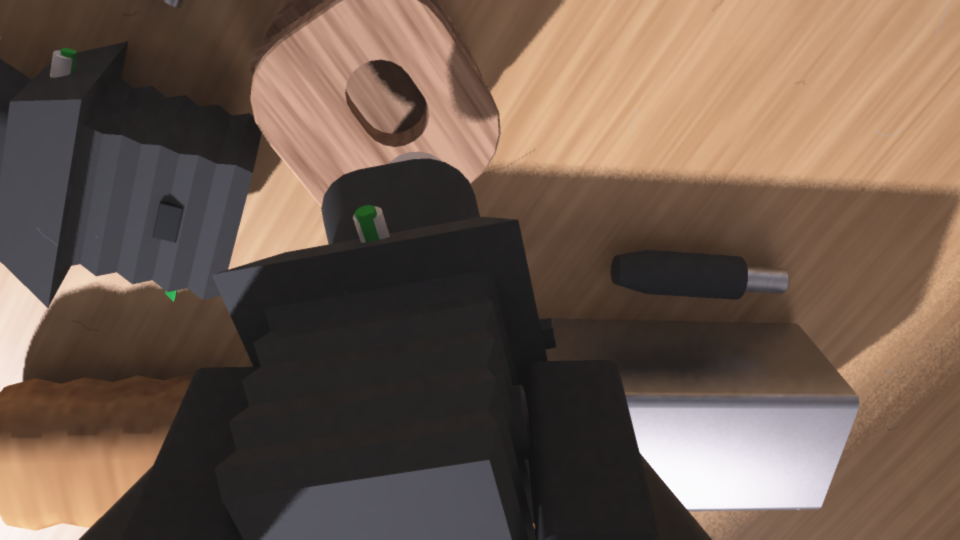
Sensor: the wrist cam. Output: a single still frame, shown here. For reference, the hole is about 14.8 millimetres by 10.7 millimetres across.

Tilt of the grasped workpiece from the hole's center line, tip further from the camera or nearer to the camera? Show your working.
Tip at [420, 192]
50 mm back along its center line: [400, 430]
If it were straight, that would be at [459, 391]
The difference has a component of 31.6 px further from the camera
At about 7.75 px/mm, that's 31.6 / 7.75 = 4.1 mm
Its tail end leans asin(4.1 / 50) = 5° that way, so its tip points nearer to the camera
So: nearer
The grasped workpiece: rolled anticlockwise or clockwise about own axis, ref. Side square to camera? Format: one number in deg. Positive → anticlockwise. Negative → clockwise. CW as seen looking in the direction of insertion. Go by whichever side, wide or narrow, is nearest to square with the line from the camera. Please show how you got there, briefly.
Across its tip, its midline runs from [388, 198] to [452, 186]
Square to the camera, that would run from [387, 189] to [453, 195]
So it's rolled about 18° anticlockwise
So: 18
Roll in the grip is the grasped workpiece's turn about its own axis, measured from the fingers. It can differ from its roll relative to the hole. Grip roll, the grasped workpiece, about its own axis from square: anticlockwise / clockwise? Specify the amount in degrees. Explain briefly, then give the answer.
Across its tip, its midline runs from [388, 198] to [452, 186]
Square in the fingers, that would run from [387, 193] to [453, 191]
So it's rolled about 11° anticlockwise
So: anticlockwise, 11°
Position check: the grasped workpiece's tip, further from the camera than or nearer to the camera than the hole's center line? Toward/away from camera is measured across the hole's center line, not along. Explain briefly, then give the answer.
Tip at [420, 192], hole at [387, 104]
Gap along the axis ≈ 12.1 mm
Pushed straight in, it lands at [414, 162]
Its miss has a component of 61.3 px further from the camera
Scale that way ≈ 5.96 px/mm
Offset = 61.3 / 5.96 = 10.3 mm
So: further
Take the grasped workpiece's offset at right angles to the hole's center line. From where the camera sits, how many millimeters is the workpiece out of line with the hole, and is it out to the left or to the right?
2.7 mm, to the right
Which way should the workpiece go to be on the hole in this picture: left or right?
left
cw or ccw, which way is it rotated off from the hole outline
cw
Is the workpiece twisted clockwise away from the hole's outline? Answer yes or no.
Yes
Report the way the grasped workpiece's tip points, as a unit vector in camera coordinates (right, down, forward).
[-0.01, -0.56, 0.83]
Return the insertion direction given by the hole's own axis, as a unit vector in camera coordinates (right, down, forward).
[-0.13, -0.48, 0.87]
